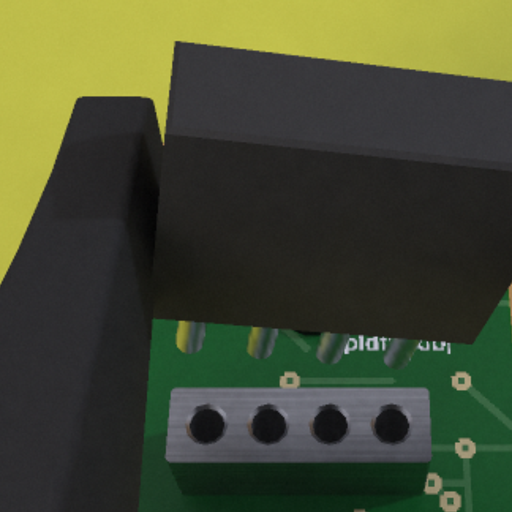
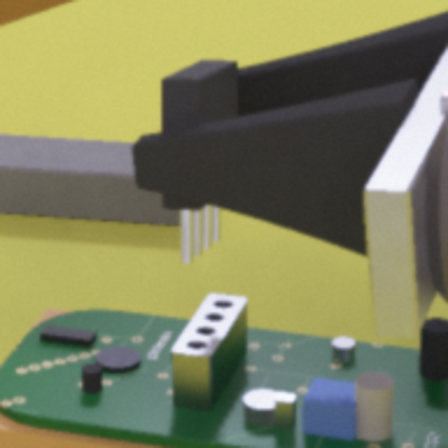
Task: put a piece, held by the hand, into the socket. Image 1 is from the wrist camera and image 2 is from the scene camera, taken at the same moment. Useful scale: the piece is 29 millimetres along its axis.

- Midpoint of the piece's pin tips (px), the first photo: (294, 349)
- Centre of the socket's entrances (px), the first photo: (299, 424)
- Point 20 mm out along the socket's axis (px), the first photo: (289, 322)
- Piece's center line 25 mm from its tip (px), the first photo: (363, 148)
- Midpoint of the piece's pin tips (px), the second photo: (201, 250)
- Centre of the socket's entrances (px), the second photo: (210, 324)
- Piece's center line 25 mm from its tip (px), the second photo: (200, 93)
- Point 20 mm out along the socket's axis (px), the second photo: (209, 207)
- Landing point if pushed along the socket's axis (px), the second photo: (202, 322)
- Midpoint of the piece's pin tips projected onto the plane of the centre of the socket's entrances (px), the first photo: (300, 409)
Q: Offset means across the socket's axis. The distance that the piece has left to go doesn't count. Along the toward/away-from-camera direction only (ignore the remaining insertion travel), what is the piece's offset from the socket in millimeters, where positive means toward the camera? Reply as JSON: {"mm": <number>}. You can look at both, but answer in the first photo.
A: {"mm": -1.3}
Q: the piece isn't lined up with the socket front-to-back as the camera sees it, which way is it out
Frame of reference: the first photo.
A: back, away from the camera
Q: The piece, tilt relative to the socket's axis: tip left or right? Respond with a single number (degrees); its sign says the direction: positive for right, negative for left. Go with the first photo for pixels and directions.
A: -11.0
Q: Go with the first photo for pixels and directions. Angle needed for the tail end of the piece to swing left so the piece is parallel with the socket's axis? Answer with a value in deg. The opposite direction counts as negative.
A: 11.0
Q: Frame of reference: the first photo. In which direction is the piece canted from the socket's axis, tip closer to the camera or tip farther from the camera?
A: Closer
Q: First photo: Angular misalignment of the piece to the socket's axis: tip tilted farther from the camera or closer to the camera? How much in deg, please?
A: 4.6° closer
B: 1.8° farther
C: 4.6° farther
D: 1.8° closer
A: D
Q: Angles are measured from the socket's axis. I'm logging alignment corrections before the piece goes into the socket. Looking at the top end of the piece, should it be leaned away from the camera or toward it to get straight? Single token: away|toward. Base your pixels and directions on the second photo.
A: toward
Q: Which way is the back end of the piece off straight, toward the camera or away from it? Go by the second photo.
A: Away from the camera, by 11.1°.
